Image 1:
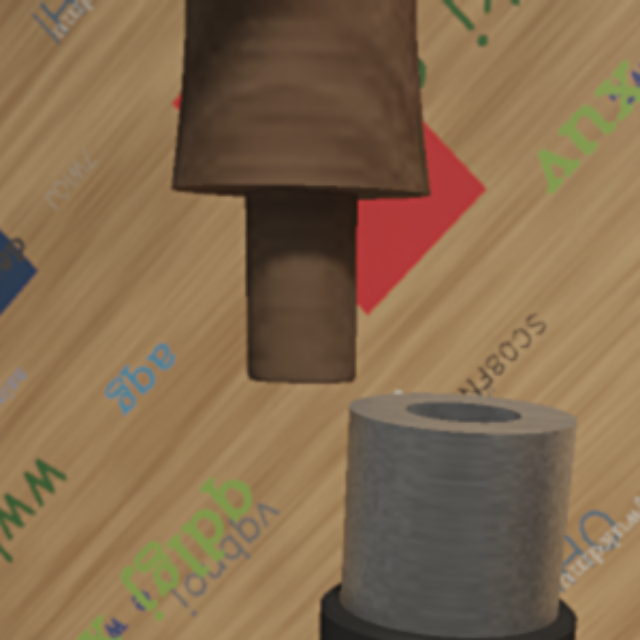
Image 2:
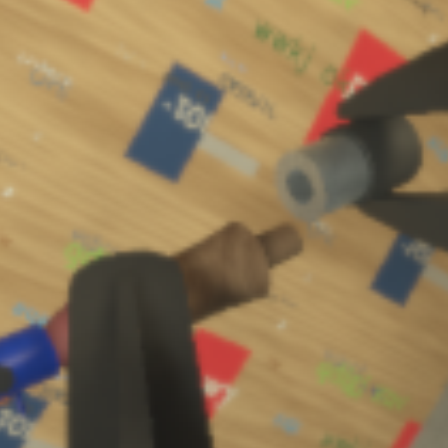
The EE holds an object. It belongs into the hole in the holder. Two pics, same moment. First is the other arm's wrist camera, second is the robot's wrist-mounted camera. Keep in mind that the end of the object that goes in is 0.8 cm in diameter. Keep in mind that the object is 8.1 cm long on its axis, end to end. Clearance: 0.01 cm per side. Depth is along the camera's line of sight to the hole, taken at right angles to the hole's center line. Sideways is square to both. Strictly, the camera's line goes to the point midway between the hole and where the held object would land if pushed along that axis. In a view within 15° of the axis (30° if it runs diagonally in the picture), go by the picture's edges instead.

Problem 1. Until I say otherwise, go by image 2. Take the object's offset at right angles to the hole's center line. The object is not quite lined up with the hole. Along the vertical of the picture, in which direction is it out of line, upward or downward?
Downward
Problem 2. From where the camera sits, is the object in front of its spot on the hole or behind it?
behind
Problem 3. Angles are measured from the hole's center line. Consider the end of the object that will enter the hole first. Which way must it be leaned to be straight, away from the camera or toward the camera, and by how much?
Away from the camera, 5°
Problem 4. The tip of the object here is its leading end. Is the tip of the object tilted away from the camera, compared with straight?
No
